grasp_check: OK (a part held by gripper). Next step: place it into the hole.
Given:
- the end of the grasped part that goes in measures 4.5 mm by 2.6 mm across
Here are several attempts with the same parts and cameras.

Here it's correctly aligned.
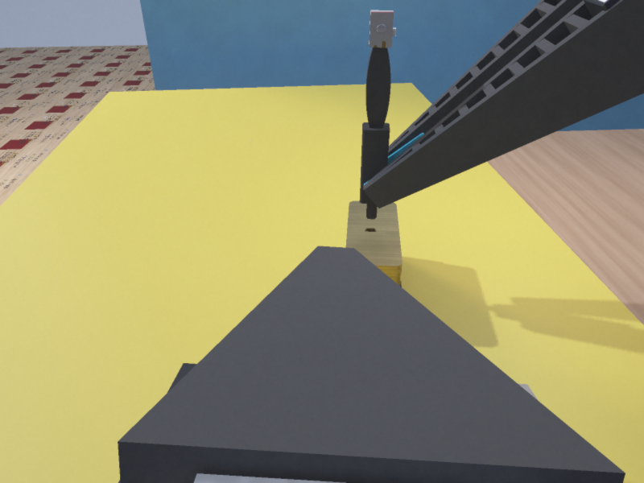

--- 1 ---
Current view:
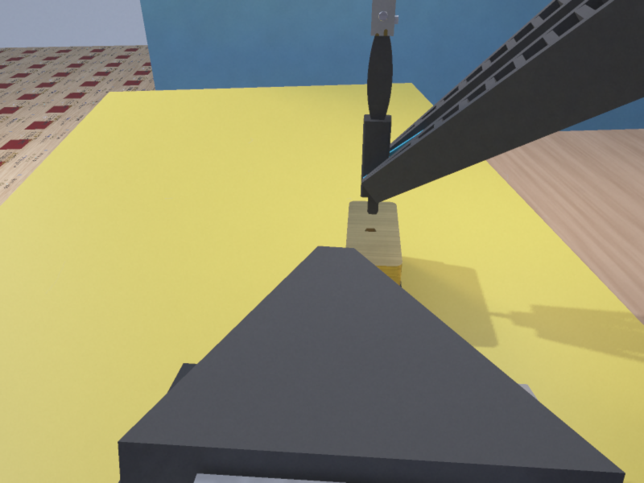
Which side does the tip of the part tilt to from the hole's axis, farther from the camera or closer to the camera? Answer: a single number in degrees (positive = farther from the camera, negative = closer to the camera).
-1
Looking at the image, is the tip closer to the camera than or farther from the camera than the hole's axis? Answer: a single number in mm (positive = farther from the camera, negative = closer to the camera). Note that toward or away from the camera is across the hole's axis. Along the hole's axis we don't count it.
-3.5
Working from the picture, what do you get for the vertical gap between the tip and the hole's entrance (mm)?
10.1 mm

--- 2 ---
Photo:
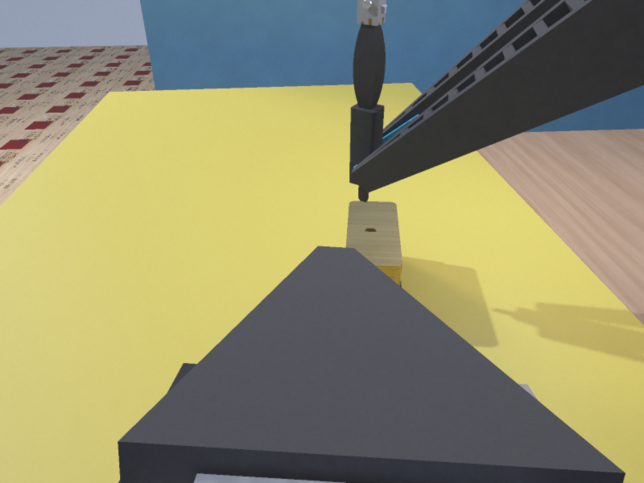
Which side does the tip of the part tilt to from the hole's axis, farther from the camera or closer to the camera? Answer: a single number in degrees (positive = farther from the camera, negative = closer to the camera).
3
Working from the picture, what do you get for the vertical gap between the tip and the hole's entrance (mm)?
14.1 mm

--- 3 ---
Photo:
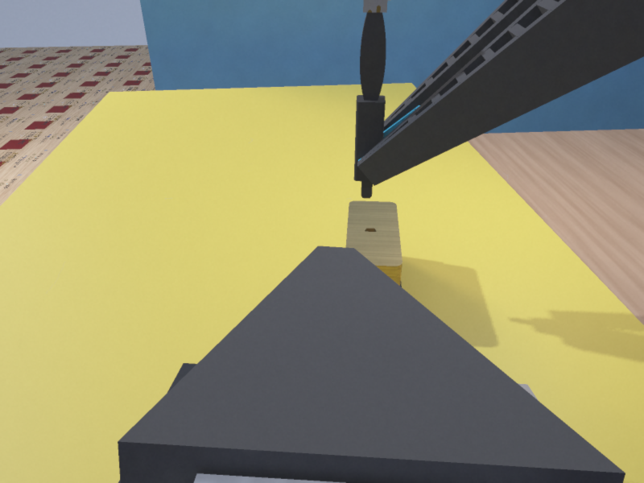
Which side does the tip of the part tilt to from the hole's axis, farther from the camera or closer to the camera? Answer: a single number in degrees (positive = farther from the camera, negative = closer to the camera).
0
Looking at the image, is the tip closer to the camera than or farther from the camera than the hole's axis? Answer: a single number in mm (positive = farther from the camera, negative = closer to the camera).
-4.3
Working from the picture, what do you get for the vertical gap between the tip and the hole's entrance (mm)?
17.8 mm

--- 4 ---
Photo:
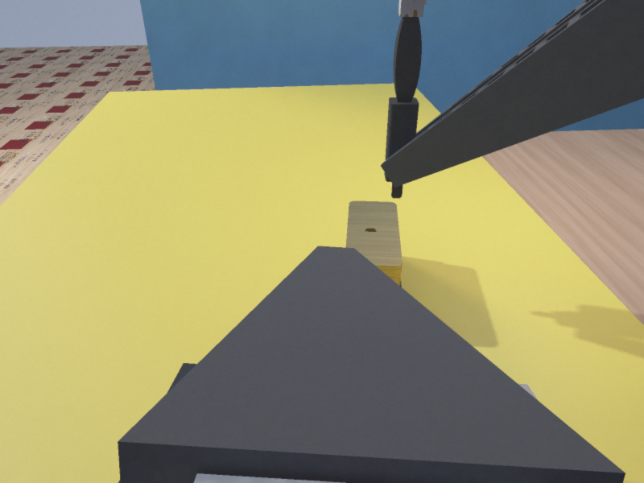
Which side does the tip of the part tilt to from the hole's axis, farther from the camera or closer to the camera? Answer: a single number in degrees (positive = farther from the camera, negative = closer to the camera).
0
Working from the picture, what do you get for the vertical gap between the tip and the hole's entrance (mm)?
15.9 mm

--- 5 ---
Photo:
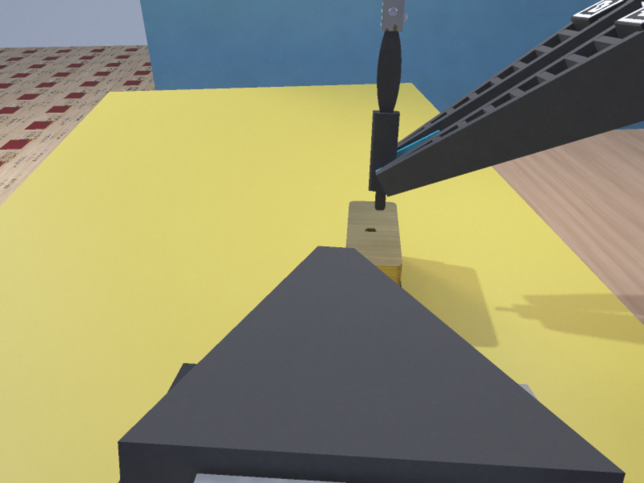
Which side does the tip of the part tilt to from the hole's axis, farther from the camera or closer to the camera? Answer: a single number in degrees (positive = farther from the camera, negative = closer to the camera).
-10
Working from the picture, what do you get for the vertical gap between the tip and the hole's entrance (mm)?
10.0 mm

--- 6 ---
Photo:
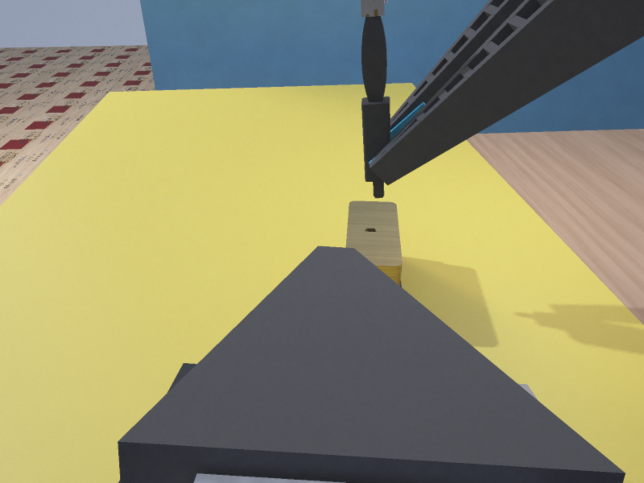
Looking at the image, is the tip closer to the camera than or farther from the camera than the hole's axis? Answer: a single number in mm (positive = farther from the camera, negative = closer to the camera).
-0.9
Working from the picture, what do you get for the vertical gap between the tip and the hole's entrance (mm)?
16.4 mm

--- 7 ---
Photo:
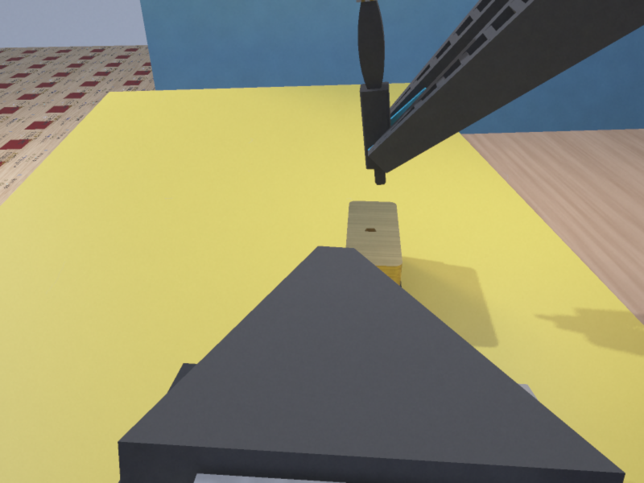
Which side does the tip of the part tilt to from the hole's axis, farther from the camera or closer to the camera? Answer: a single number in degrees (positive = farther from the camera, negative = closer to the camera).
4
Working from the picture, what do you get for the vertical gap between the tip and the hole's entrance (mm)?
22.0 mm
